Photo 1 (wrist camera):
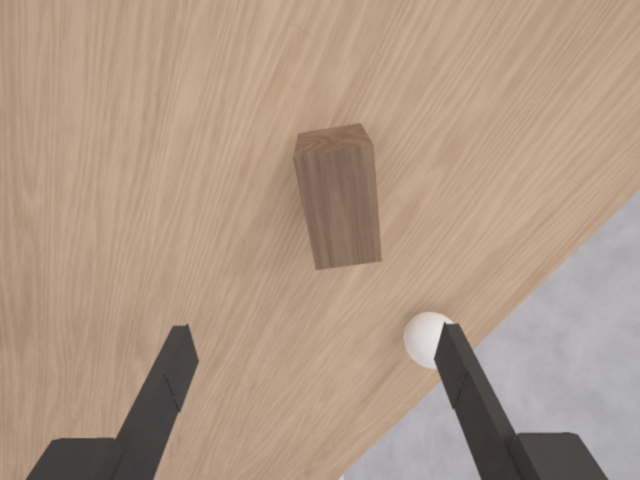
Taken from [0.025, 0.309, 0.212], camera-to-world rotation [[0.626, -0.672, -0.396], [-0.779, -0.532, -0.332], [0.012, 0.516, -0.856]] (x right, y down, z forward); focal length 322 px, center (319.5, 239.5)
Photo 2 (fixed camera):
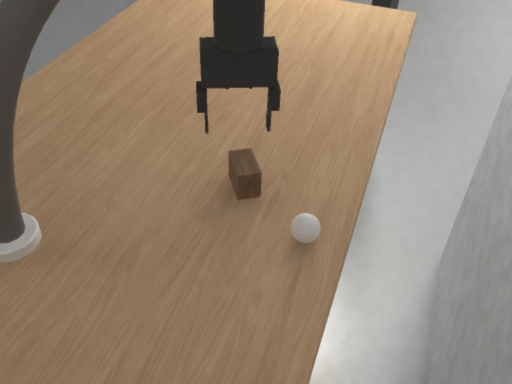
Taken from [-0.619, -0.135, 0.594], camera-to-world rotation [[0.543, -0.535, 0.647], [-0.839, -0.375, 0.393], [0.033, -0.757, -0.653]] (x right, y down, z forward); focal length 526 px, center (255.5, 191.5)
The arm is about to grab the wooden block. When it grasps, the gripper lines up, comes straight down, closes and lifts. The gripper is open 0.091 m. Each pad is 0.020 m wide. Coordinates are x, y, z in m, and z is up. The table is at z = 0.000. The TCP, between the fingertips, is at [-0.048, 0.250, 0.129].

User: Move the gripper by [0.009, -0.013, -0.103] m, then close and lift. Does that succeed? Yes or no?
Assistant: Yes

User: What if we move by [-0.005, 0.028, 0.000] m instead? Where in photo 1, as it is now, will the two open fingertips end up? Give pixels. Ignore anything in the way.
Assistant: [115, 316] and [375, 314]

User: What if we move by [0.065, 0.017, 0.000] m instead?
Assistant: [248, 187] and [577, 186]
